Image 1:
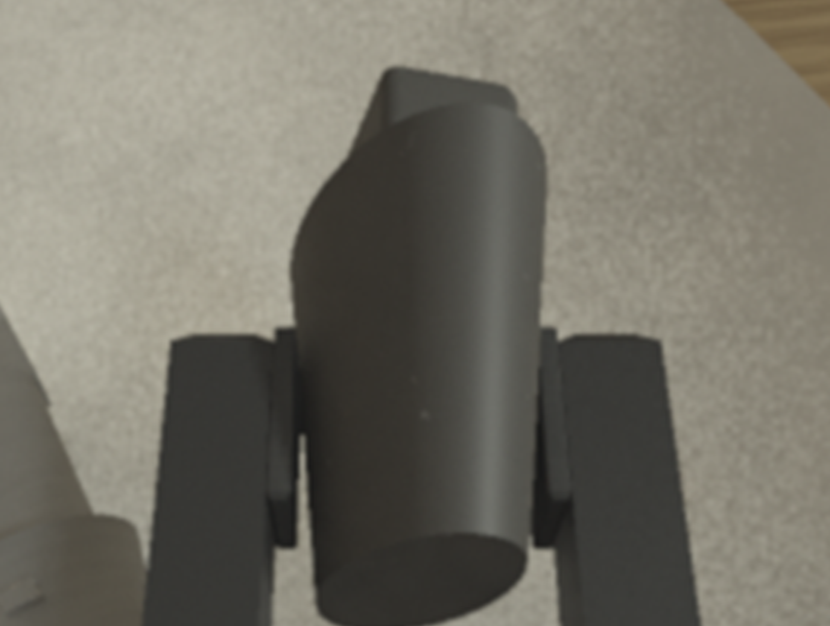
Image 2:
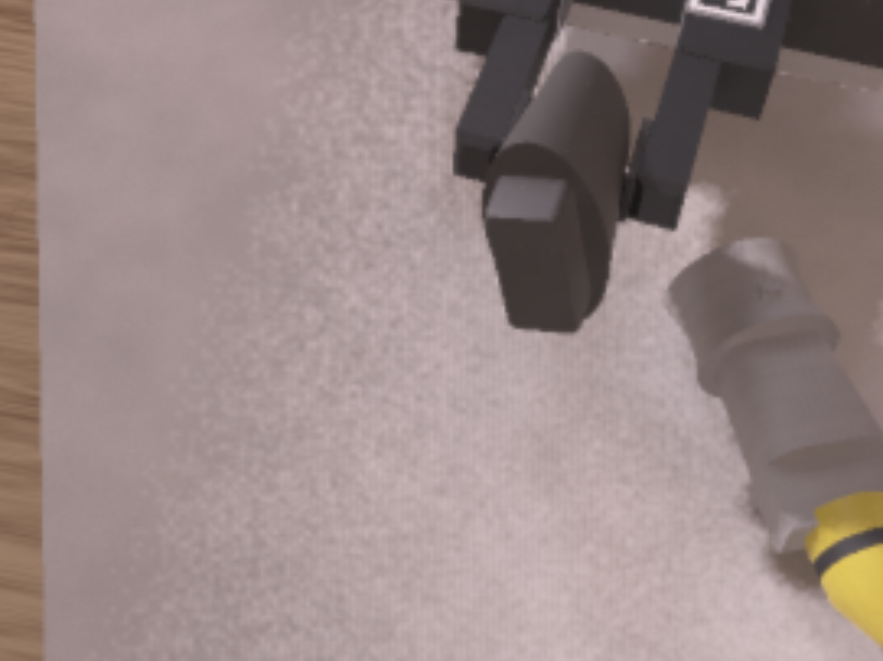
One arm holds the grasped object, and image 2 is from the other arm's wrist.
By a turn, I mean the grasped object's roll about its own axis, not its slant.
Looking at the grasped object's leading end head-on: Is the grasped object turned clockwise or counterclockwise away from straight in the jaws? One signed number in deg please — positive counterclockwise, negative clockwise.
+15.2
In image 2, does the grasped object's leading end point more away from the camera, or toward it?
Toward
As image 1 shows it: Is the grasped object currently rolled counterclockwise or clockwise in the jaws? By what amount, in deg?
15.2° clockwise
